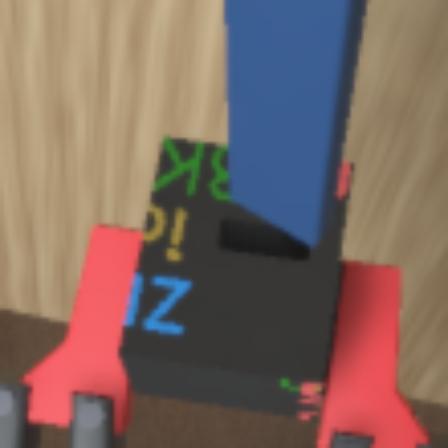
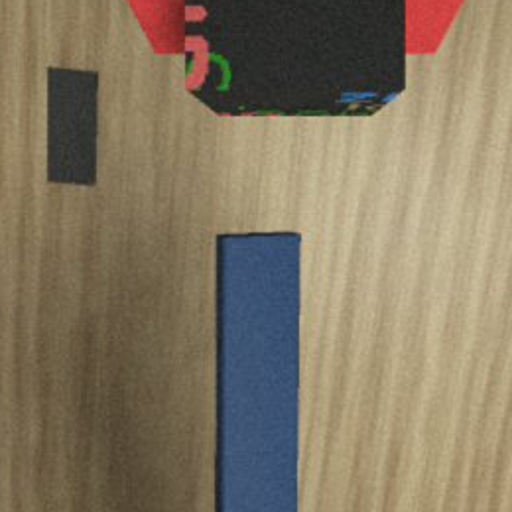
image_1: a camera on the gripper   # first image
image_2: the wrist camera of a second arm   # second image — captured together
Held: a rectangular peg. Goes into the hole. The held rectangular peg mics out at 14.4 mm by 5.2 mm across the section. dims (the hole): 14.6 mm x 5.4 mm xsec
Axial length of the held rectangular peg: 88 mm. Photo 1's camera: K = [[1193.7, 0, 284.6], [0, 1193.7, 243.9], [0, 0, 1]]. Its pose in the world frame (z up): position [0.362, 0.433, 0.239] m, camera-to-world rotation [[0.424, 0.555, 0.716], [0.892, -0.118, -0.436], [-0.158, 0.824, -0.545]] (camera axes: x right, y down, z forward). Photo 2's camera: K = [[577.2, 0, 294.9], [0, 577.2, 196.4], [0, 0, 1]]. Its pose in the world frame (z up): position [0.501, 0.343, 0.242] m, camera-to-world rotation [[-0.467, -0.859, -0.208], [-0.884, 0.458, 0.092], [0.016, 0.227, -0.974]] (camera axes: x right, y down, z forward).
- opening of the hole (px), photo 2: (276, 107)
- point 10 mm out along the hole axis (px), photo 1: (264, 214)

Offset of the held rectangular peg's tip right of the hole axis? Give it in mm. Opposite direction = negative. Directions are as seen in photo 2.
-3

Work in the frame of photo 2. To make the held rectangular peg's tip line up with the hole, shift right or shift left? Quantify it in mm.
right, 3 mm

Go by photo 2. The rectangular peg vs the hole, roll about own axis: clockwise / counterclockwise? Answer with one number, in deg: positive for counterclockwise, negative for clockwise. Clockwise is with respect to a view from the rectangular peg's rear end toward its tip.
-24

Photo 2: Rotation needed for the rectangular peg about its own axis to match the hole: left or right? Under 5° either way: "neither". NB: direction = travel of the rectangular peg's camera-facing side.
left

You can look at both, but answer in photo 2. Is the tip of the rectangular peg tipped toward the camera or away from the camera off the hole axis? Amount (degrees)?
toward, 2°

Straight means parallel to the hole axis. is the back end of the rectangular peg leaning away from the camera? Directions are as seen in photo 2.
yes

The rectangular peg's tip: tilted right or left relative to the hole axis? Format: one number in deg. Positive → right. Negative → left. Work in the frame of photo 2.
1
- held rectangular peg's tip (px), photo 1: (280, 208)
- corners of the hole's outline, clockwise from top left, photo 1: (221, 217), (313, 230), (308, 262), (215, 248)

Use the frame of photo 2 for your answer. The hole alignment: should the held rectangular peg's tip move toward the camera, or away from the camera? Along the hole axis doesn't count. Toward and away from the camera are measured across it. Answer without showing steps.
away

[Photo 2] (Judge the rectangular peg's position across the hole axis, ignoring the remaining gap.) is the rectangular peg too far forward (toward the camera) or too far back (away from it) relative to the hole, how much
too far forward, 4 mm
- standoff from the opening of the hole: 22 mm
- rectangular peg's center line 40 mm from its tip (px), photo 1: (291, 48)
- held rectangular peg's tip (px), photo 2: (258, 234)
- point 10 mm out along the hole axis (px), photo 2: (276, 163)
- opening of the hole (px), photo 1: (264, 239)
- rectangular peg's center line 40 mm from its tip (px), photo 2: (256, 456)
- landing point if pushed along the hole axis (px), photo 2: (258, 104)
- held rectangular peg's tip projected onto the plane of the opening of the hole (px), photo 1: (279, 266)

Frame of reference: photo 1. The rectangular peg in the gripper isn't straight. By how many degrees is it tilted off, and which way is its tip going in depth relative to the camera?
2°, tip toward the camera

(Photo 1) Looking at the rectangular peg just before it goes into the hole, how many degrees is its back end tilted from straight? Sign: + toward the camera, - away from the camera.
-2°
